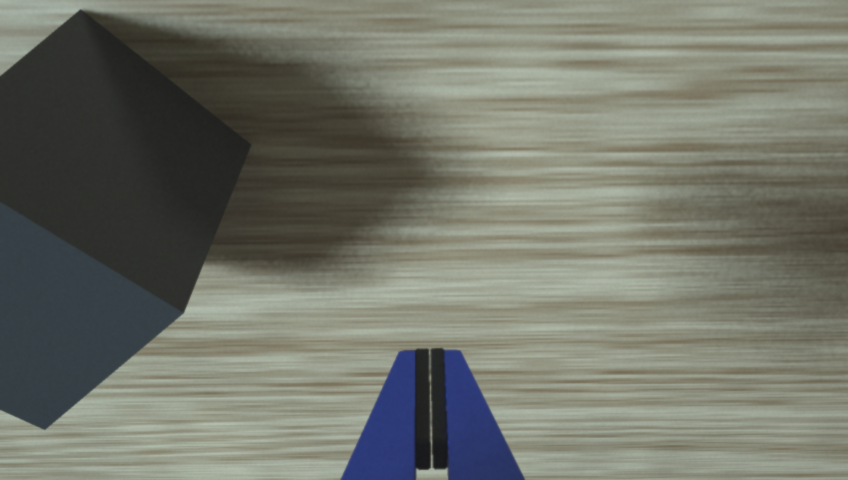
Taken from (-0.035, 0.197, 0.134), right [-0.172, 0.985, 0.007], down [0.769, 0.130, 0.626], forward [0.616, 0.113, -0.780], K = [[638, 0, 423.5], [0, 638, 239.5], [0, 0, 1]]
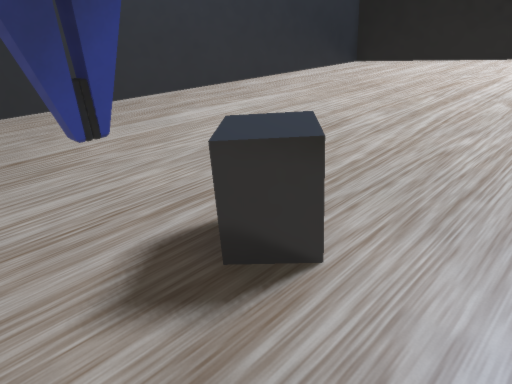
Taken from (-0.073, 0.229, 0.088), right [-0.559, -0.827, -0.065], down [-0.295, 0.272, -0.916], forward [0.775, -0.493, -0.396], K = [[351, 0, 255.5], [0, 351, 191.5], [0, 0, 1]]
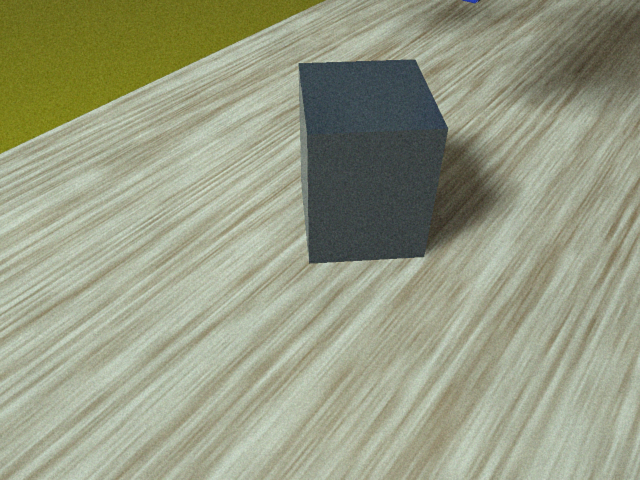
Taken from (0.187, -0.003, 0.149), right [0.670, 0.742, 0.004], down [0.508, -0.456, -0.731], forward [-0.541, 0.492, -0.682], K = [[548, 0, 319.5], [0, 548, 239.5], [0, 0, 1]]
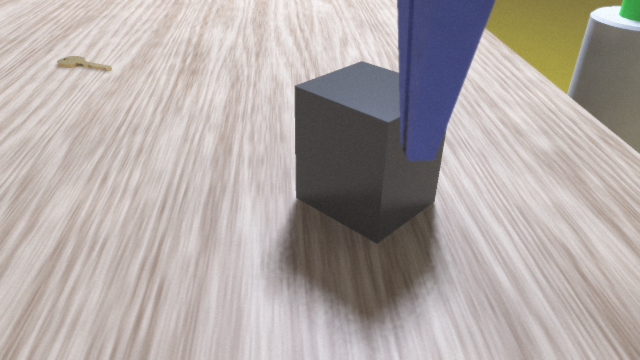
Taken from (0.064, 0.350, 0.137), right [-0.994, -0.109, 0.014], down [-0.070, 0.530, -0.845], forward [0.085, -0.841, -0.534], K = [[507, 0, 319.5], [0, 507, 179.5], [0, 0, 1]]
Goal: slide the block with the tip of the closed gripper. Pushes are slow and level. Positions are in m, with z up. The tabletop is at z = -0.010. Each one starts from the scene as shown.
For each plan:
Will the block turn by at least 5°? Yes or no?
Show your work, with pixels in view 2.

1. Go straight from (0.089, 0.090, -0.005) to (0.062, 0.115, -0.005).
Center of mass: (270, 183)
Path: (301, 190) to (300, 215)
Looking along the push, its line passes 0.014 m left of the center of mass.
Pushing on the left turns it clockwise.
Answer: Yes

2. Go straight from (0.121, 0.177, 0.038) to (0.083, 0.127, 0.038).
Center of mass: (270, 183)
Path: (144, 144) to (257, 139)
Looking along the push, its line passes 0.021 m left of the center of mass.
Pushing on the left turns it clockwise.
Answer: Yes
